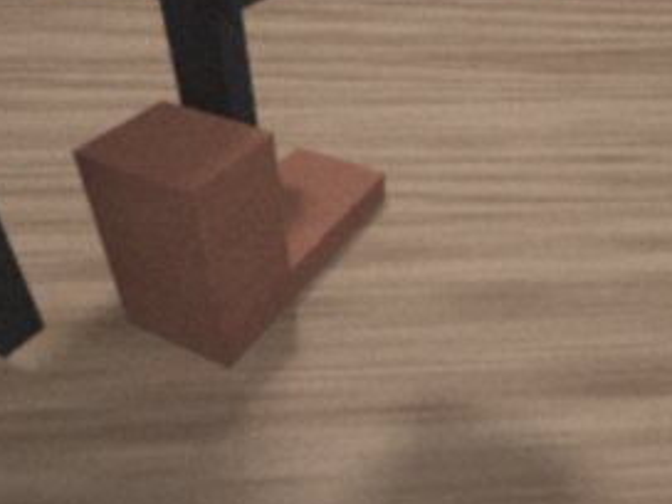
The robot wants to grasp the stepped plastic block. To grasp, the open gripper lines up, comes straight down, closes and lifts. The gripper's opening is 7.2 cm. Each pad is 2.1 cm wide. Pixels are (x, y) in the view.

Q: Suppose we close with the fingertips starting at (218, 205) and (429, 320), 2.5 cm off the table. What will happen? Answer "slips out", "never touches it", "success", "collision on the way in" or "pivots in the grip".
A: collision on the way in
